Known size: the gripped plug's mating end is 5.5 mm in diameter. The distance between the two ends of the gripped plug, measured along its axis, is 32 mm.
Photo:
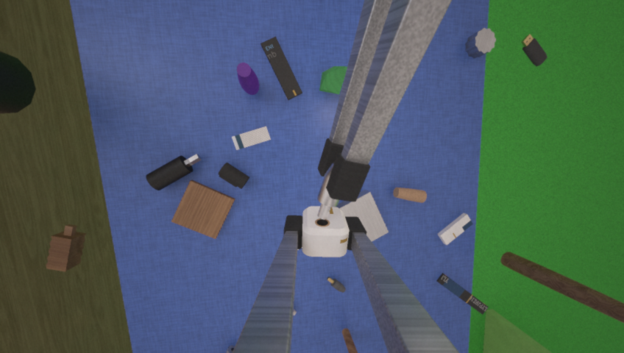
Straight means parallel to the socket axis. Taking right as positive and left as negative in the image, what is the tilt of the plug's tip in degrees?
-13.1°

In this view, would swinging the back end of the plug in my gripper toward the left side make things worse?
No

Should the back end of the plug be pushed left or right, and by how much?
Left, 13.1°

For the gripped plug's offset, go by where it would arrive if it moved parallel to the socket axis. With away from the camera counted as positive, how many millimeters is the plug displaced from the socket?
1.6 mm
